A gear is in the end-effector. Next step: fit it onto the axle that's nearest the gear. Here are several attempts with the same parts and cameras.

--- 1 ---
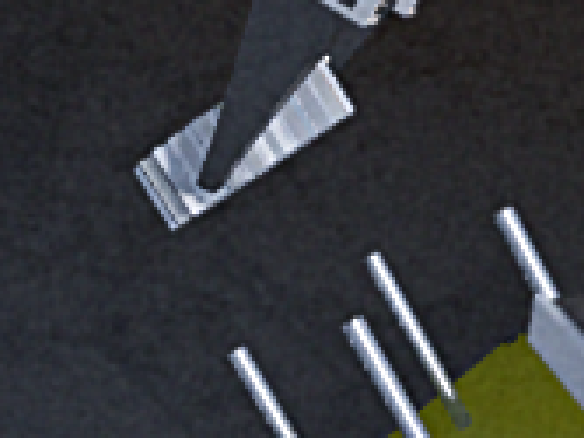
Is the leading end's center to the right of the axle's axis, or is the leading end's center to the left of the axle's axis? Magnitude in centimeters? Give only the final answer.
0.11 cm left
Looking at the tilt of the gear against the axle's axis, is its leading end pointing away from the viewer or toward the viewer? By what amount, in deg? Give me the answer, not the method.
2° toward
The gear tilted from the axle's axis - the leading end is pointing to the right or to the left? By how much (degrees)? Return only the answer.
3° right
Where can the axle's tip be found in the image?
(351, 321)

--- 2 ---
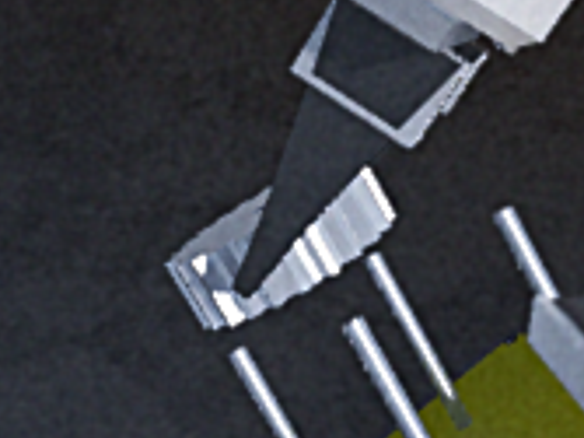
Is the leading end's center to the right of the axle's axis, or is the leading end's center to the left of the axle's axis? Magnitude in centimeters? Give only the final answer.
0.55 cm left
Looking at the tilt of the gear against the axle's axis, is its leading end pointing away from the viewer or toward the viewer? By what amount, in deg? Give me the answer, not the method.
5° away
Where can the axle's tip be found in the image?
(351, 321)

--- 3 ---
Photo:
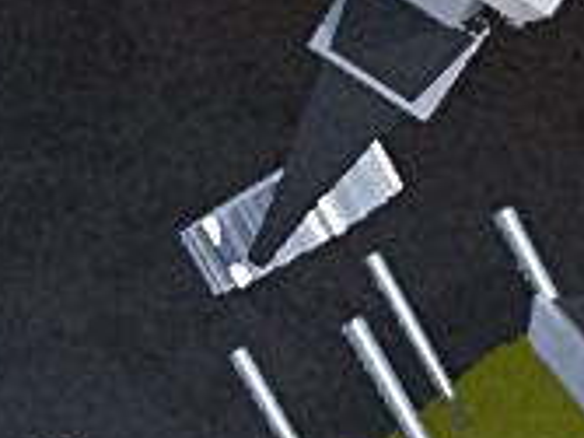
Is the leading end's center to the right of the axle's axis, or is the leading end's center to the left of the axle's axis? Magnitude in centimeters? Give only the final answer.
0.00 cm
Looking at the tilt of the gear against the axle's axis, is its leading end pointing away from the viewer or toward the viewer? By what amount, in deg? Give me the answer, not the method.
0°
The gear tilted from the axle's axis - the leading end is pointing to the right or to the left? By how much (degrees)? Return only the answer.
0°
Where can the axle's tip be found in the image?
(351, 321)

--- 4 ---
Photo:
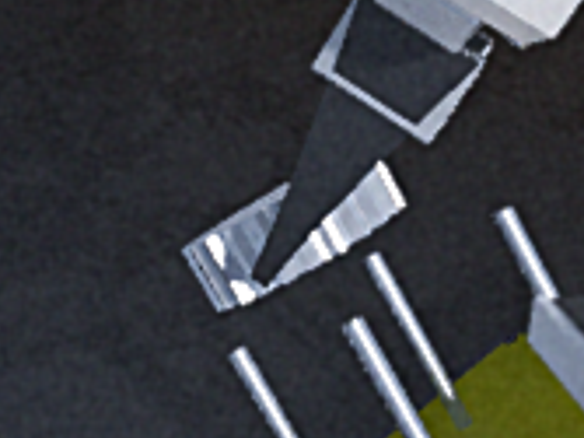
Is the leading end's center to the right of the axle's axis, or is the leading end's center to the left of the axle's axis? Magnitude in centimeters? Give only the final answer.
0.14 cm left
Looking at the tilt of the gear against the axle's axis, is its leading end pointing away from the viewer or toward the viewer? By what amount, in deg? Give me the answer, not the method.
0°
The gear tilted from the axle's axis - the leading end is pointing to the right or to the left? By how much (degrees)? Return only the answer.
0°
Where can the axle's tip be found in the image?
(351, 321)

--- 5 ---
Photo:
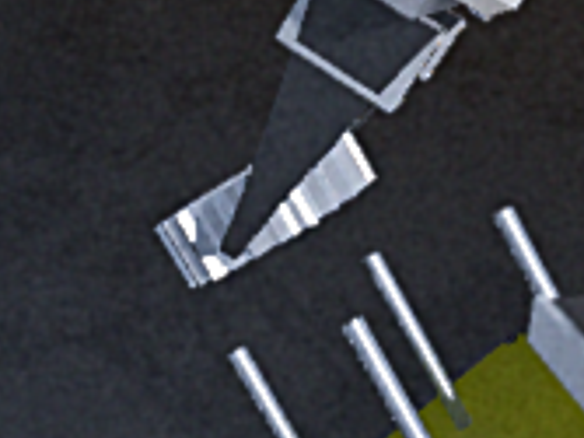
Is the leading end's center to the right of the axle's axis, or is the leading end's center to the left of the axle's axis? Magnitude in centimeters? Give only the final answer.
0.44 cm left
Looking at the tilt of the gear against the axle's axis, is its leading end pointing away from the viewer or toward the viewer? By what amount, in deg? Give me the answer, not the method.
0°
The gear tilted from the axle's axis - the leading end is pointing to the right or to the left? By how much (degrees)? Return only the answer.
1° right
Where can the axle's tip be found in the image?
(351, 321)

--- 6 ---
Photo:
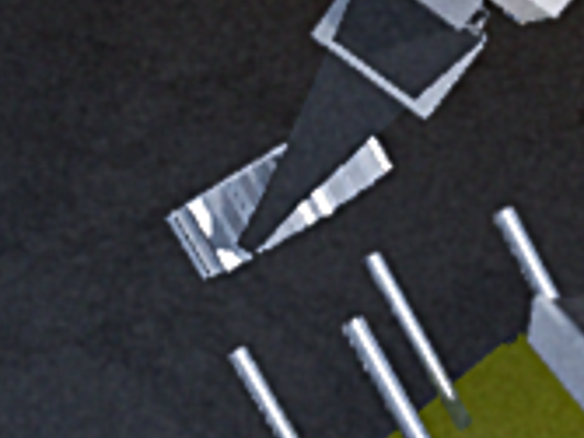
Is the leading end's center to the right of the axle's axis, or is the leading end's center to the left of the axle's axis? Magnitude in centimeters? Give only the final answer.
0.04 cm left
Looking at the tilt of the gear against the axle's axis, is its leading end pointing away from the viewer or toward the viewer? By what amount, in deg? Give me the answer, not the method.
0°
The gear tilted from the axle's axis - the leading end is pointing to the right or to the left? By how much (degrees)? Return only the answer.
1° right
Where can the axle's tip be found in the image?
(351, 321)

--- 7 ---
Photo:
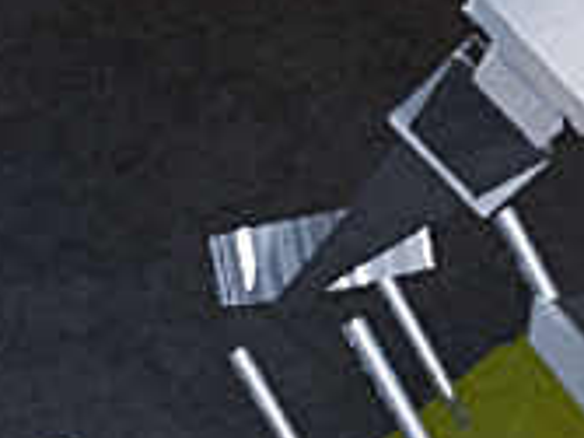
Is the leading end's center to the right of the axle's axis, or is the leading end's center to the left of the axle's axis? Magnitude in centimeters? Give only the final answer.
0.12 cm left
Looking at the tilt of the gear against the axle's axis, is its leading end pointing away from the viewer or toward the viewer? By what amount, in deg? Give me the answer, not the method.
5° toward
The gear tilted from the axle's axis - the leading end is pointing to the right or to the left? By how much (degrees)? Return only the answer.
19° left
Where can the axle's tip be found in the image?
(351, 321)

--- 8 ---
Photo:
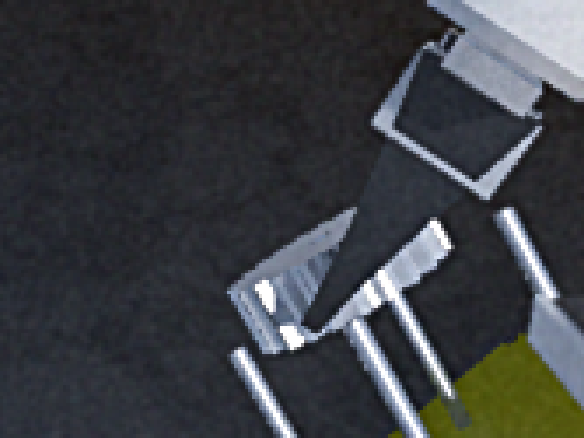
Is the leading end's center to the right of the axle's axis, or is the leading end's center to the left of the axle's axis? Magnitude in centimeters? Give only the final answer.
0.32 cm right
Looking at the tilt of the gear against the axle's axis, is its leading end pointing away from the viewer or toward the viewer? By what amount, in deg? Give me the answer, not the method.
1° away
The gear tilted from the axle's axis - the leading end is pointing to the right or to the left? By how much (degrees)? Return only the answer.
0°
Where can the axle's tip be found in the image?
(351, 321)
